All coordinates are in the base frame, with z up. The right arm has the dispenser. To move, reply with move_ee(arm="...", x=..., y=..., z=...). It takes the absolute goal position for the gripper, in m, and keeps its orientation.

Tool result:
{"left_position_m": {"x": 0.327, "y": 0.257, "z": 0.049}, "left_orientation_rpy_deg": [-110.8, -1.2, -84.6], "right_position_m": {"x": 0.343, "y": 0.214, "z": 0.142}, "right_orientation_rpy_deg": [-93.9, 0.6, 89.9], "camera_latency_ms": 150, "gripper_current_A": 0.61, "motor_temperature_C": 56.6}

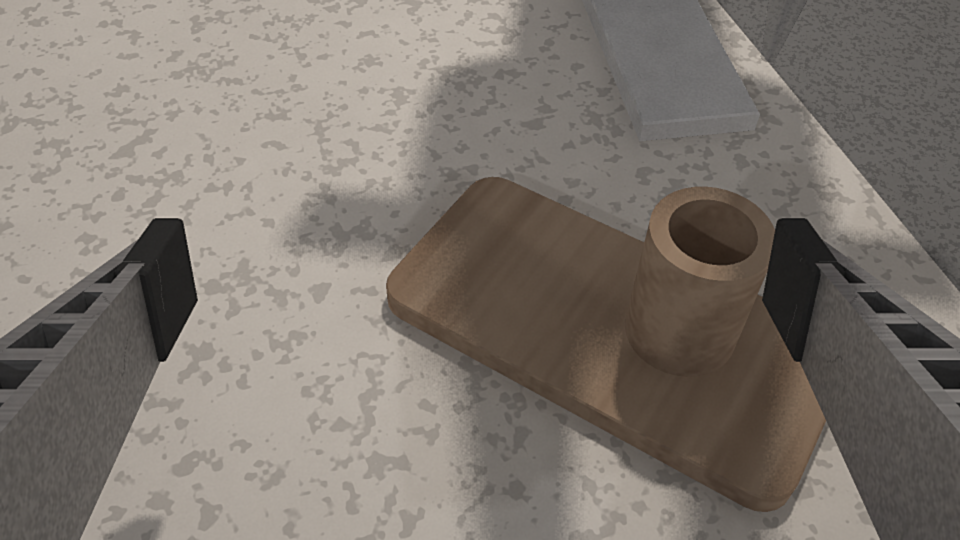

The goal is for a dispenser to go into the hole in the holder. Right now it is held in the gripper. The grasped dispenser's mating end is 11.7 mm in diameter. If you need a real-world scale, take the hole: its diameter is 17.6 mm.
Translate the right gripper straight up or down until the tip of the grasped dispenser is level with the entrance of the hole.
move_ee(arm="right", x=0.343, y=0.214, z=0.099)
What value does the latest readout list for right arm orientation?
[-93.9, 0.6, 89.9]
